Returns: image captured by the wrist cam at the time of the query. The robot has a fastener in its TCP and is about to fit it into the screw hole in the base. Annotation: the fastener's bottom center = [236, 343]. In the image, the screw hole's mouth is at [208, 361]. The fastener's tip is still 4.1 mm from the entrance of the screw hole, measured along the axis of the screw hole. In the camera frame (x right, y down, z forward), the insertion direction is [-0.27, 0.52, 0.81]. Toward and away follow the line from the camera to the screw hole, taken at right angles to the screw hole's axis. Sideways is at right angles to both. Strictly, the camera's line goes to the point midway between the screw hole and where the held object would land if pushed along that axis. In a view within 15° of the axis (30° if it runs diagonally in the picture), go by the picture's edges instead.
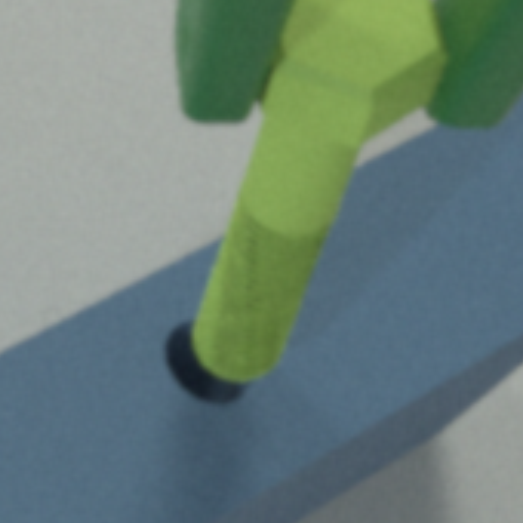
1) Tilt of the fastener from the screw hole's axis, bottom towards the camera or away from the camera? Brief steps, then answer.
Bottom at [236, 343]
30 mm back along its center line: [302, 158]
If it were straight, that would be at [409, 165]
The difference has a component of 53.7 px towards the camera
At about 9.22 px/mm, that's 53.7 / 9.22 = 5.8 mm
Its top leans asin(5.8 / 30) = 11° that way, so its bottom points away from the camera
=> Away

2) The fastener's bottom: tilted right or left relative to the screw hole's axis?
Right
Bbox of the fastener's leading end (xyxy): [193, 306, 280, 381]
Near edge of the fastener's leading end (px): [211, 372]
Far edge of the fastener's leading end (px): [261, 315]
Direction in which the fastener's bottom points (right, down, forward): [0.01, 0.54, 0.84]
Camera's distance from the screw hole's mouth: 21.4 cm
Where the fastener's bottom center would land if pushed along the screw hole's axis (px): [216, 364]
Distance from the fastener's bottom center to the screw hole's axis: 0.8 mm
